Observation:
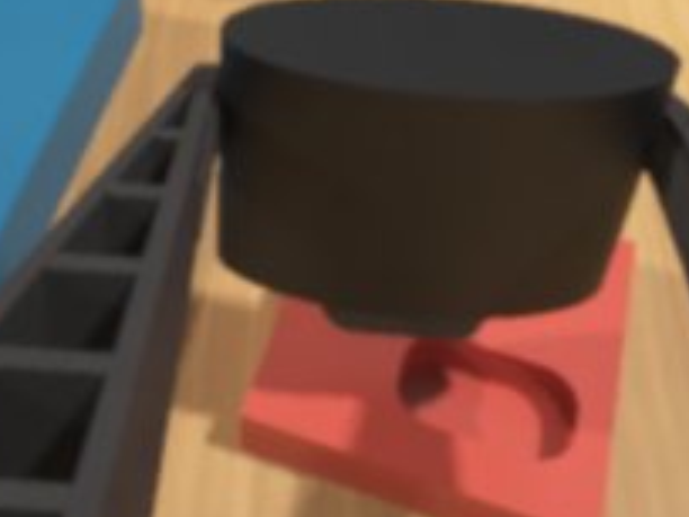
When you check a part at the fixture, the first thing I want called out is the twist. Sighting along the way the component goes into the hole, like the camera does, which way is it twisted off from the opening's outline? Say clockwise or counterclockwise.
counterclockwise

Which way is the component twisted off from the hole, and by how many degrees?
Counterclockwise, 15.4°

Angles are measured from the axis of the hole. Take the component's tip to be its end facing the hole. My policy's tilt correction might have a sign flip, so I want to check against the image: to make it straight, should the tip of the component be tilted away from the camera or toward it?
The tip should be tilted away from the camera.

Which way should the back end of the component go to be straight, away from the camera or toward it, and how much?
Toward the camera, 2.7 degrees.

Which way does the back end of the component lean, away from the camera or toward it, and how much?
Away from the camera, 2.7 degrees.

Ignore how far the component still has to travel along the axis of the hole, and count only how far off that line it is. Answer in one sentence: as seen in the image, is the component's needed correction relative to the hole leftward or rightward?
Its needed correction is rightward.

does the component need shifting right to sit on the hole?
yes
